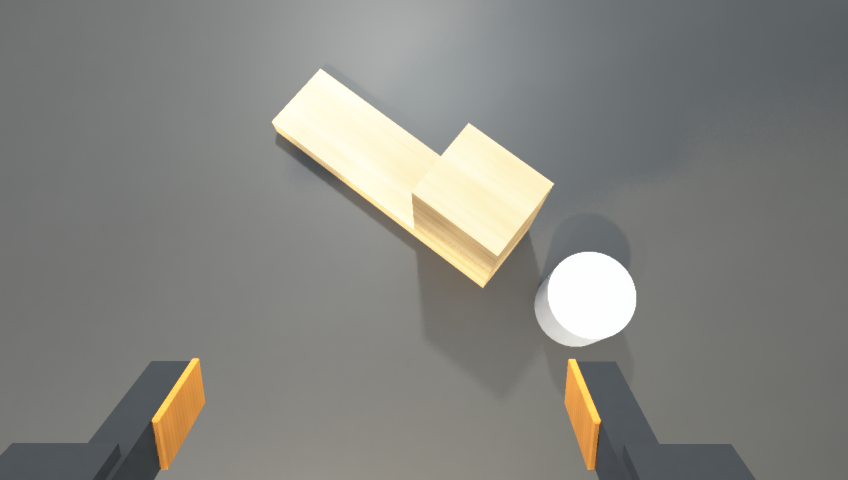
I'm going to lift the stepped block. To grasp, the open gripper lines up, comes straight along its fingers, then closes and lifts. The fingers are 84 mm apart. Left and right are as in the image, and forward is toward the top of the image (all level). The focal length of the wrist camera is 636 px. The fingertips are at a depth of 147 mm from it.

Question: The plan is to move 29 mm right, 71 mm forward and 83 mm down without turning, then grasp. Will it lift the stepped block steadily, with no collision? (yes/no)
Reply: yes
